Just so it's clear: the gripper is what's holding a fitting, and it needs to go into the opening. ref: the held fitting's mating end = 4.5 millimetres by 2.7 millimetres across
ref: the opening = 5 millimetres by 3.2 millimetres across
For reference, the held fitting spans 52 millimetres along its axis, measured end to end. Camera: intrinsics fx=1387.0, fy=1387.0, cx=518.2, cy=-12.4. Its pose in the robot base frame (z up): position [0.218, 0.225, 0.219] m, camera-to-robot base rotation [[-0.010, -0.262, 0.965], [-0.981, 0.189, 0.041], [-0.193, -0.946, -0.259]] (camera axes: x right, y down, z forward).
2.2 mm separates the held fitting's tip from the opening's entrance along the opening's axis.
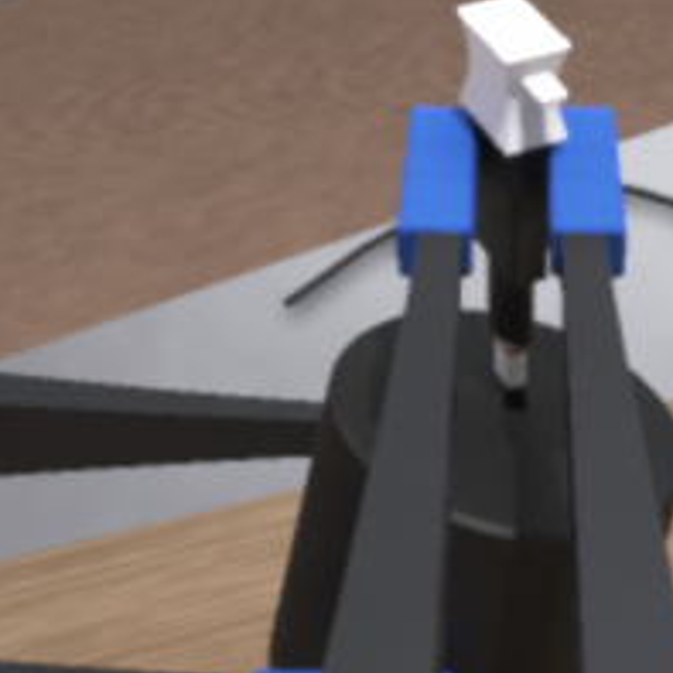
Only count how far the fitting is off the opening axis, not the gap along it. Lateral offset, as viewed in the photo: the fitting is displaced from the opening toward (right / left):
Left
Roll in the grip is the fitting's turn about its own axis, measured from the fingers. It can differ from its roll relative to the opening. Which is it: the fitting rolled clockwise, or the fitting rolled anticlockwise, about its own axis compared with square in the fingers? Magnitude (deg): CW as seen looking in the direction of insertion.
Hard to tell from this view: probably between 17° anticlockwise and 58° anticlockwise. I'd look again from closer, or from another side.
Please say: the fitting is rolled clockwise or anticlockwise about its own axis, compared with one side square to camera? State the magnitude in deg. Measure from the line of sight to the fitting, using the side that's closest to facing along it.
Can't tell exactly from this view: somewhere between 8° anticlockwise and 49° anticlockwise. I'd look again from closer, or from another side.
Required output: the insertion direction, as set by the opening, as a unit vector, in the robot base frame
[0.04, 0.42, -0.91]
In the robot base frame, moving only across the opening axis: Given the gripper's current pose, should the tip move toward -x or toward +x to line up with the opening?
-x
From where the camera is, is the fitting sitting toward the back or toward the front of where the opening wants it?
back
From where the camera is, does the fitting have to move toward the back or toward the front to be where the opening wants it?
front
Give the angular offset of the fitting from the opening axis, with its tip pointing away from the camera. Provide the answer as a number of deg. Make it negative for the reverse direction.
13
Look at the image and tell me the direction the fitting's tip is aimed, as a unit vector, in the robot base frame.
[0.22, 0.19, -0.96]
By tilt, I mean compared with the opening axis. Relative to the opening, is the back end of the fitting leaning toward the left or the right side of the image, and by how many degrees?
Toward the left side, 11 degrees
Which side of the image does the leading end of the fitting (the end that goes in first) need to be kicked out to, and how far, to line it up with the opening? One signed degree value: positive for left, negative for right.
11°
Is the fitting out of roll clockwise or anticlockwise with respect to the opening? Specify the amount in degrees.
Can't tell exactly from this view: probably between 8° anticlockwise and 49° anticlockwise. I'd look again from closer, or from another side.
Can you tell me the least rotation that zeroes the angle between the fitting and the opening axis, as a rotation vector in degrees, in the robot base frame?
[13, 10, 5]
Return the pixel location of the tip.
[510, 374]
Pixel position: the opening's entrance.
[516, 398]
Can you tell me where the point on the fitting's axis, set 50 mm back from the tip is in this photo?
[512, 42]
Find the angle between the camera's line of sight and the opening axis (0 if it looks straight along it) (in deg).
57°
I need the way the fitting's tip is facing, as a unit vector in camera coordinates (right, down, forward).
[-0.01, 0.88, 0.47]
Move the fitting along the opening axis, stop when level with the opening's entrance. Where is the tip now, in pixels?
[506, 388]
